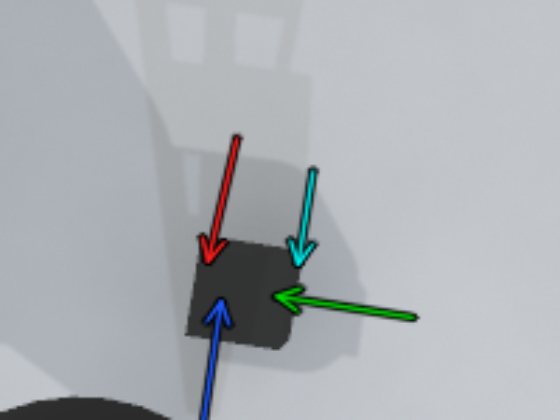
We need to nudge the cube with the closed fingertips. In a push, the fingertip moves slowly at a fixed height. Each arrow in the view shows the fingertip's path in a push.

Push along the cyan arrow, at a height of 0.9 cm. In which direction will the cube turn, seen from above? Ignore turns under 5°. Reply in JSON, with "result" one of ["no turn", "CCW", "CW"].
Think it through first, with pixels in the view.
The push goes from (312, 170) to (298, 264).
In the view, it goes mostly down.
The center of mass is at (246, 291).
The push's line passes right of the center of mass.
Pushing down, right of the center of mass, turns it clockwise.
Answer: {"result": "CW"}
